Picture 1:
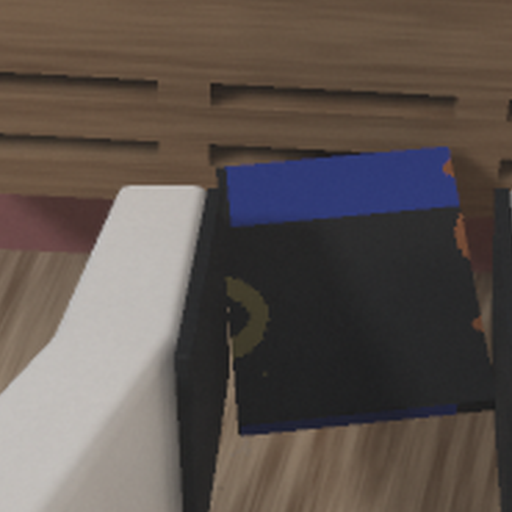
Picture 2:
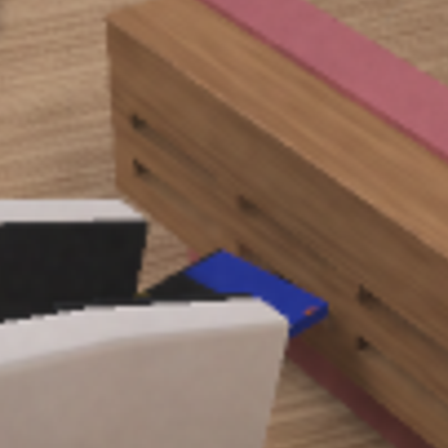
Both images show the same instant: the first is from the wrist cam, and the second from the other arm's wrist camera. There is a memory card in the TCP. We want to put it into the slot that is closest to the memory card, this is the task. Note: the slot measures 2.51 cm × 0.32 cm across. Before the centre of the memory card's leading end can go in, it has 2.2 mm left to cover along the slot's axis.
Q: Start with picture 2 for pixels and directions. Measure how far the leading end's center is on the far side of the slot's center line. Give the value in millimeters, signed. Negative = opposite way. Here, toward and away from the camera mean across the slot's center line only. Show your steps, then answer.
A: Picture 2: leading end at x=273, y=280, slot at x=285, y=285
Picture 1: leading end at x=332, y=162, slot at x=329, y=161
Let g be the gap along the axis, d the offset away from picture 2's camera, and s the offset downward in picture 2
s ≈ -1.4 mm
In picture 2 it looks 1.2 mm out along the axis: 0.88 g + 0.48 d = 1.2
In picture 1 it looks 0.3 mm across the axis (right is positive): -0.8 d + 0.6 s = 0.3
Solving: g = 2.1 mm, d = -1.4 mm
Final answer: -1.4
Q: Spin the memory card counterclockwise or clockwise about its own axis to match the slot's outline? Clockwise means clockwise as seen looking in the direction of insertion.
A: clockwise
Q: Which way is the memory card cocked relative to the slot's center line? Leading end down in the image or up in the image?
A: up
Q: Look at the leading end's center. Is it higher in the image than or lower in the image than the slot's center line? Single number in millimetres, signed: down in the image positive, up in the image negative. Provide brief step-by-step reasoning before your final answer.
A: Leading end at x=273, y=280, slot at x=285, y=285
Gap along the axis ≈ 2.2 mm
Pushed straight in, it lands at x=286, y=275
Its miss has a component of 9.3 px up in the image
Scale that way ≈ 6.79 px/mm
Offset = 9.3 / 6.79 = 1.4 mm
Final answer: -1.4
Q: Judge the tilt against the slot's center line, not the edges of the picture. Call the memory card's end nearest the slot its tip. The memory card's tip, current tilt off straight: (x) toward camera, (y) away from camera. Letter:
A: y
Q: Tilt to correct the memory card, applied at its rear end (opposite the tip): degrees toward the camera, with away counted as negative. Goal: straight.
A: -3°
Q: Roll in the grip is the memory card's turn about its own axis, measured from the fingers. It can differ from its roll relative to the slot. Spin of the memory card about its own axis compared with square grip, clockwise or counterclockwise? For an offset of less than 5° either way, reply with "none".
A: none
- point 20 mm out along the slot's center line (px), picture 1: x=325, y=303
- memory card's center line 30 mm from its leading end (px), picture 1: x=365, y=400
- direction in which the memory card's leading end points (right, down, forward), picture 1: [-0.13, -0.73, 0.67]
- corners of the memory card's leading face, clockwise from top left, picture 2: x=220, y=247, x=328, y=302, x=330, y=314, x=222, y=259
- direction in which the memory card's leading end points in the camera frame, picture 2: [0.75, -0.46, 0.47]
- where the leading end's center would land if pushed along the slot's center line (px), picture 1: x=333, y=148
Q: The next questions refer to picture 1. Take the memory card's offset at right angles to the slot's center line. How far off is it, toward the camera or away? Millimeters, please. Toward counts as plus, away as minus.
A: +2.0 mm
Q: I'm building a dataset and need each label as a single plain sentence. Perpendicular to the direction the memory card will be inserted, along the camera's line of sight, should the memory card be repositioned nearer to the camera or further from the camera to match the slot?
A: It should be repositioned further from the camera.
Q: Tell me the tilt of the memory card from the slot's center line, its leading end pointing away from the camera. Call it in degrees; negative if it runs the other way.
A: -4
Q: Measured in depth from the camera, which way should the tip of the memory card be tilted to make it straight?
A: Away from the camera
